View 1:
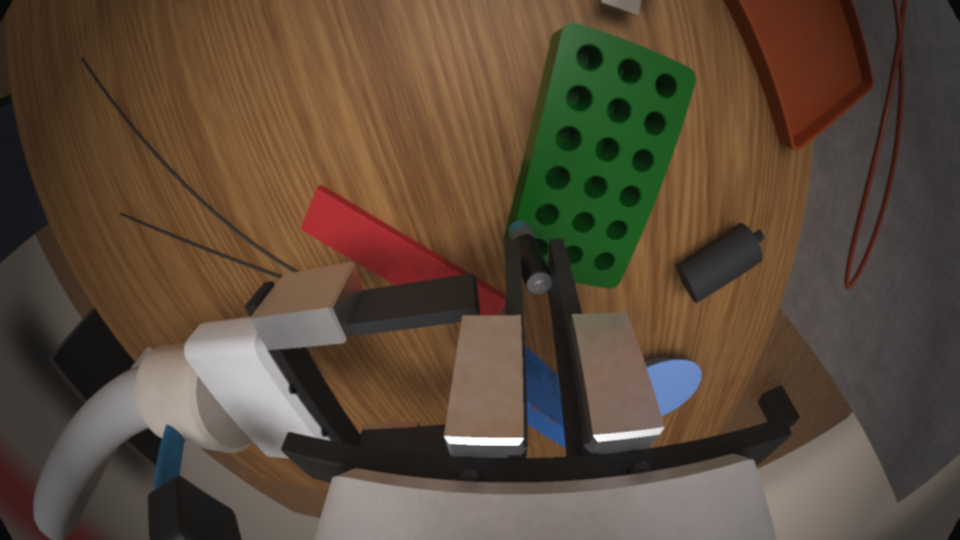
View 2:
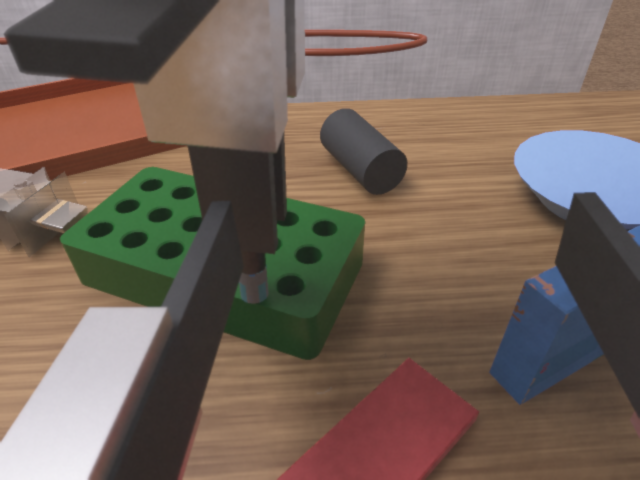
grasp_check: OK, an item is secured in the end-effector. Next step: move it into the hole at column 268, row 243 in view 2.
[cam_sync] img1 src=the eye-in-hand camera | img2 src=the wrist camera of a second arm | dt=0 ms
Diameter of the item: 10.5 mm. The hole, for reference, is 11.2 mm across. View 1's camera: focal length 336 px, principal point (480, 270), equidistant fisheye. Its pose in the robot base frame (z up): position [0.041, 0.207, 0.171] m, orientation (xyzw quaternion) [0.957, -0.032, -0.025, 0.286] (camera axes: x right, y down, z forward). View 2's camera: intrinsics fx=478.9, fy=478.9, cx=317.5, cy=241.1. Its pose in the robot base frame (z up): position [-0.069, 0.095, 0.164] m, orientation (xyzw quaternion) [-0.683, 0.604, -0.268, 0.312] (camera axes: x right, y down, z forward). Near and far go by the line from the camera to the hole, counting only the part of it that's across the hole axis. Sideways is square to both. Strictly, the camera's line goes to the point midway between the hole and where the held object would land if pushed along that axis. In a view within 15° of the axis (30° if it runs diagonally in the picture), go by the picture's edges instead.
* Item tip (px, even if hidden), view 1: (519, 230)
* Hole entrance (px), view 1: (583, 223)
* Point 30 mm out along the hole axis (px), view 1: (600, 255)
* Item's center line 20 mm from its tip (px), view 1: (527, 251)
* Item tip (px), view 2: (254, 294)
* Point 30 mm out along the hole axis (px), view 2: (262, 185)
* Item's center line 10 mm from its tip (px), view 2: (252, 274)
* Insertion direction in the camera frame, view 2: [0.01, 0.75, 0.66]
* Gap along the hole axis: 2.1 mm
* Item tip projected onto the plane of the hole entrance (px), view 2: (255, 298)
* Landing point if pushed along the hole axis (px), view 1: (518, 228)
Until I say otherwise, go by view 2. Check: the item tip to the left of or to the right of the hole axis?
Left
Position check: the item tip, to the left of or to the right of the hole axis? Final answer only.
Left
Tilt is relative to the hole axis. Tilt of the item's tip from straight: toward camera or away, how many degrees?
Toward, 5°
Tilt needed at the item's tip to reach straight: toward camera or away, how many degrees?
Away, 5°
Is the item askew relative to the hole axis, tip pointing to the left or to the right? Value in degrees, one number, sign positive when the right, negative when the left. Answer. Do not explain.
-2
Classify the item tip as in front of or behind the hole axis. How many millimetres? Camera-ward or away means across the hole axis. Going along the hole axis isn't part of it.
In front, 30.8 mm
